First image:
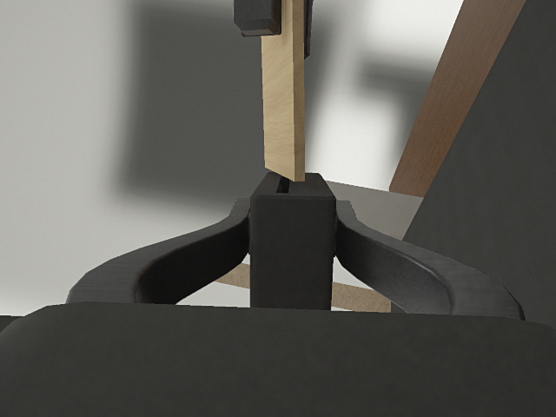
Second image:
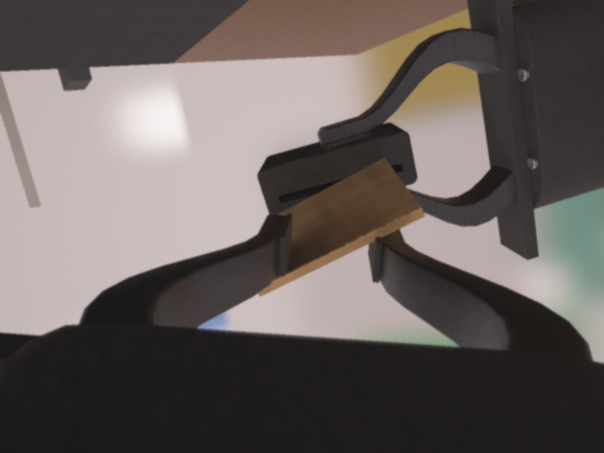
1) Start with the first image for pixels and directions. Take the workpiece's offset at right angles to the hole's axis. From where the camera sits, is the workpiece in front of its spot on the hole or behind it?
behind

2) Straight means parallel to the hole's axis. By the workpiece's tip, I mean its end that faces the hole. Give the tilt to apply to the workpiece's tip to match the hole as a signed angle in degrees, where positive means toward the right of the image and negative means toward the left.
-2°

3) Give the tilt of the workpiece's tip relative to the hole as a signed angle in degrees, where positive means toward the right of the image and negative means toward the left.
+2°

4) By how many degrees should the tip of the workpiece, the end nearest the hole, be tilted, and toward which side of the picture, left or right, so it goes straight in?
2° to the left

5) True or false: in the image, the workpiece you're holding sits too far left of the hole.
True

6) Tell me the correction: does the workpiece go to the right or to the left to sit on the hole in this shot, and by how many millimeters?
To the right, 1 millimeter
